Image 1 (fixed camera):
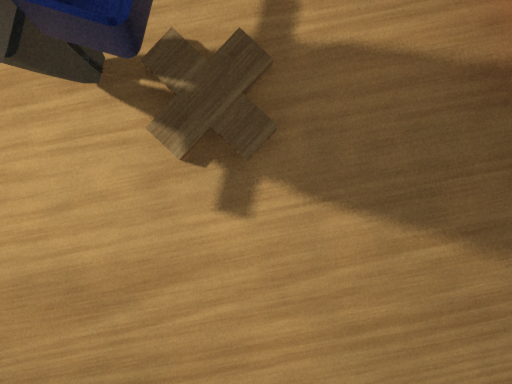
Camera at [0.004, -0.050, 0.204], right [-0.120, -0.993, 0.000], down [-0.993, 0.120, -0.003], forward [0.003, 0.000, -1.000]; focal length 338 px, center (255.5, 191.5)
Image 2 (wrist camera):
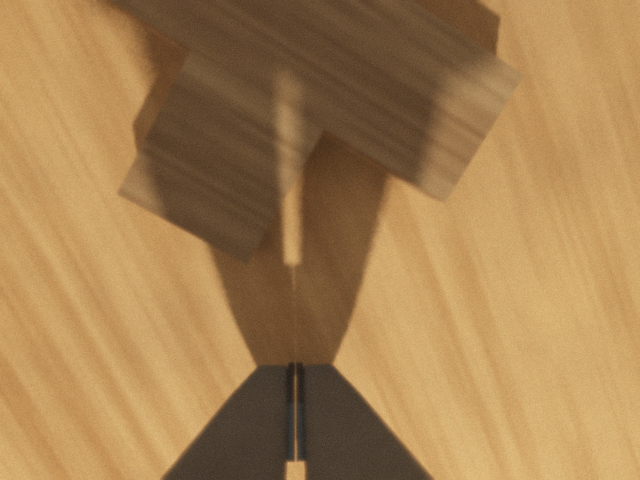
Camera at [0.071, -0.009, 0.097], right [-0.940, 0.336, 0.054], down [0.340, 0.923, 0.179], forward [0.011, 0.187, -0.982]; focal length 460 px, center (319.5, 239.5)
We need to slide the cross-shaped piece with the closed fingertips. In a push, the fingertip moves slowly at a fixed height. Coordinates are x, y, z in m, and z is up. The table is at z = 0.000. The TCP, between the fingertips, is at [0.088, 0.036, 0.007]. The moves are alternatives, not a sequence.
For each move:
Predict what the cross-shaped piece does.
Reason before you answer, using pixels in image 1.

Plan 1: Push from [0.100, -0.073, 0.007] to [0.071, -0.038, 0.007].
Center of mass: [210, 96]
Path: [276, 24] to [223, 81]
Looking along the push, its line passes 0.001 m right of the center of mass.
That leaves almost no lever to turn it.
Answer: It slides along with almost no turn.

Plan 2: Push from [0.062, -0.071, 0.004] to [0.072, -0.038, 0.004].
Center of mass: [210, 96]
Path: [280, 91] to [222, 81]
Looking along the push, its line passes 0.010 m right of the center of mass.
Pushing on the right turns it counterclockwise.
Answer: It slides, and turns counterclockwise by about 15° (seen from above).

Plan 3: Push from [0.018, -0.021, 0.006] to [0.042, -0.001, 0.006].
Center of mass: [210, 96]
Path: [205, 176] to [166, 139]
Looking along the push, its line passes 0.036 m left of the center of mass.
Pushing on the left turns it clockwise.
Answer: It slides, and turns clockwise by about 25° (seen from above).
